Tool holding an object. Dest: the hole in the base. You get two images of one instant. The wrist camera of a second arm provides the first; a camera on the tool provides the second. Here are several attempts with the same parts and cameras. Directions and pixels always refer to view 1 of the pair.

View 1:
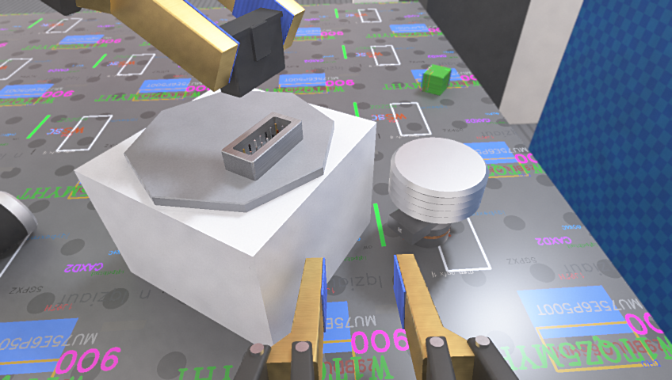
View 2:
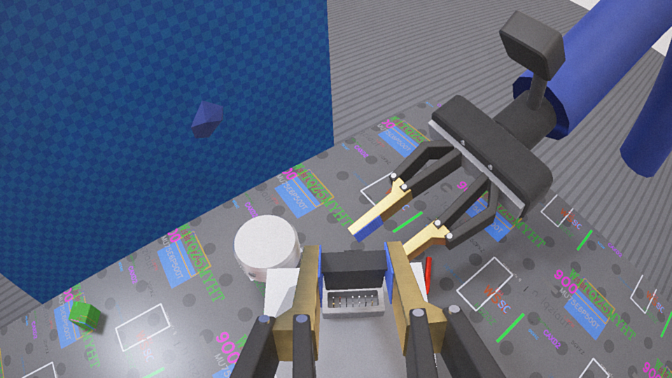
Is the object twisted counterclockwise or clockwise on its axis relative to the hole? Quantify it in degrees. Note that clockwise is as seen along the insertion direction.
0°
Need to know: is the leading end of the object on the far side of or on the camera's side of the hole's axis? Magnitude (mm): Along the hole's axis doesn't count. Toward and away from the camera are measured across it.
0.0 mm
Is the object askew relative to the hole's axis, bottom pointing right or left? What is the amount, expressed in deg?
0°
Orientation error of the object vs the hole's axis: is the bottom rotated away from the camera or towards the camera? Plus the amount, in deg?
0°
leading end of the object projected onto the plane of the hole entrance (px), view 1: [263, 134]

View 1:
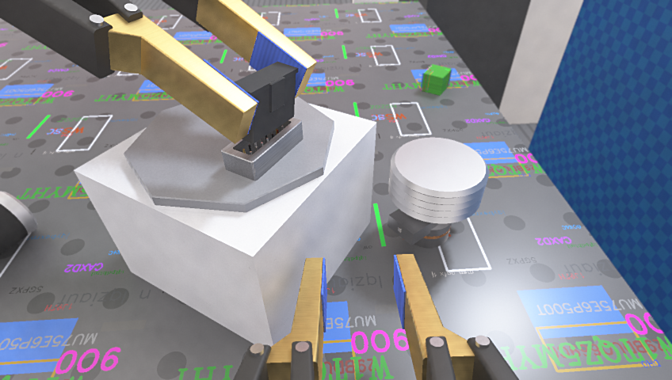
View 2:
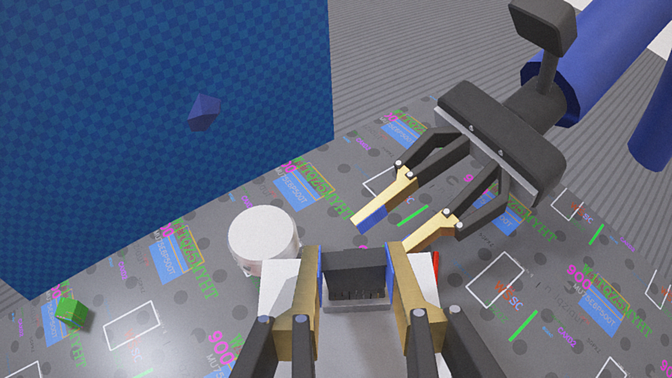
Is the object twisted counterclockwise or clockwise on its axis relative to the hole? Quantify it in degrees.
0°
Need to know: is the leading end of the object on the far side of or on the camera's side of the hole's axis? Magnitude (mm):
camera's side, 1.8 mm
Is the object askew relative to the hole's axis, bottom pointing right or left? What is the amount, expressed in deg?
left, 7°
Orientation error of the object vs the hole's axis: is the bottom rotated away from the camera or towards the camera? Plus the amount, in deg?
towards, 1°
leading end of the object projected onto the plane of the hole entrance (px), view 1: [267, 136]

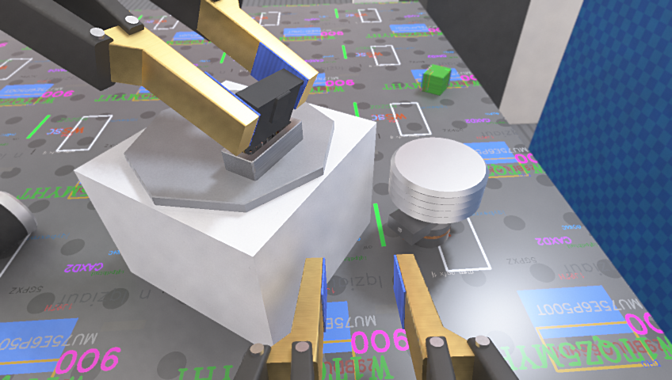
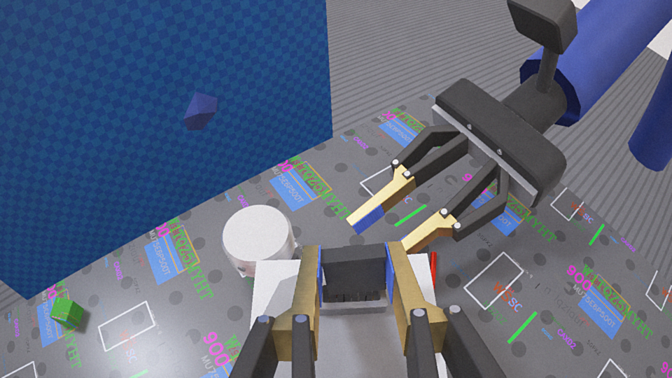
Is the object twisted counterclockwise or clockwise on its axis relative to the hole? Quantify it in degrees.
0°
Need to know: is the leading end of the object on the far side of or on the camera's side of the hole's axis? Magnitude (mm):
camera's side, 3.7 mm
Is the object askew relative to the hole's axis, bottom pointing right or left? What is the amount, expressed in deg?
left, 18°
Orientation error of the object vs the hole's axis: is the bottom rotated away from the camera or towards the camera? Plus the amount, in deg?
away, 10°
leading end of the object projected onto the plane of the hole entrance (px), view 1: [262, 138]

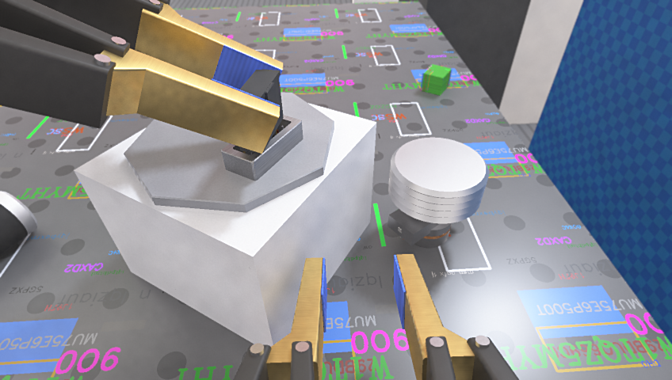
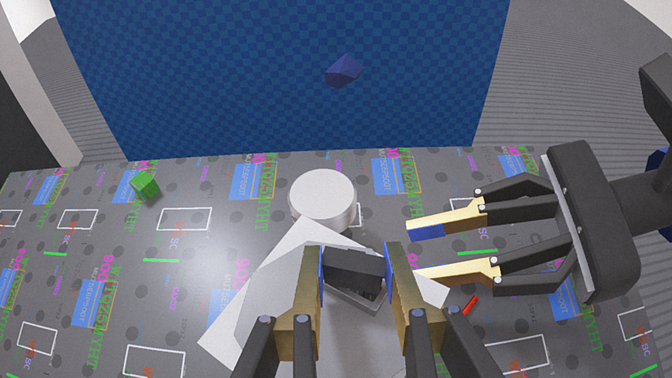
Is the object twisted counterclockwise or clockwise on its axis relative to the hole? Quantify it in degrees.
counterclockwise, 18°
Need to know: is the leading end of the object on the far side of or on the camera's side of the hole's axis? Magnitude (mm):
camera's side, 0.1 mm
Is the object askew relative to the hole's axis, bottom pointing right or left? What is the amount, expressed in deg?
0°
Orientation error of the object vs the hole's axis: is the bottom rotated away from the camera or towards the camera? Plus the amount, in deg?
0°
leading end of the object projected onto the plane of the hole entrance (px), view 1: [263, 134]
